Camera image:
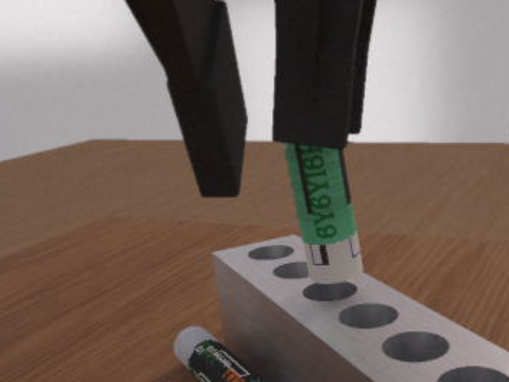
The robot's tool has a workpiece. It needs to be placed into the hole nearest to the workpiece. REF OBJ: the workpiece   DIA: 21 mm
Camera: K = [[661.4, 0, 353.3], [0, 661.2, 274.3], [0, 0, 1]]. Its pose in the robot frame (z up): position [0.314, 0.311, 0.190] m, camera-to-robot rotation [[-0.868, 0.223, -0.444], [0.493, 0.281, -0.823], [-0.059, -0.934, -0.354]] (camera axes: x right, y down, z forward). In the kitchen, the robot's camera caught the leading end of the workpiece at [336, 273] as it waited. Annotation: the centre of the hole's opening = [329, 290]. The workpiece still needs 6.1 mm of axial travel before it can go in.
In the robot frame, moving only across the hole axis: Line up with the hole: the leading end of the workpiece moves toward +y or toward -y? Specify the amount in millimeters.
+y, 0.4 mm
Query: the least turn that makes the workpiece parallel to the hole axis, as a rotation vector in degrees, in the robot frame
[-2, -6, 0]
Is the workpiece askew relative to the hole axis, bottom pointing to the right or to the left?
Right
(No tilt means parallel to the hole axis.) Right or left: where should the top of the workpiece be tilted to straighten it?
right
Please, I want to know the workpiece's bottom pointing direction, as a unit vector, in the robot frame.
[-0.10, 0.03, -0.99]
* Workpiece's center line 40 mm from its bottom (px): [318, 173]
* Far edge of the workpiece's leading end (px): [335, 263]
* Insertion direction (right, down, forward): [0.06, 0.93, 0.35]
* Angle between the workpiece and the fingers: 14 degrees
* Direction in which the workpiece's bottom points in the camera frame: [0.16, 0.91, 0.38]
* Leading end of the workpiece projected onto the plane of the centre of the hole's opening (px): [337, 288]
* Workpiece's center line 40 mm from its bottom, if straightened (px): [329, 172]
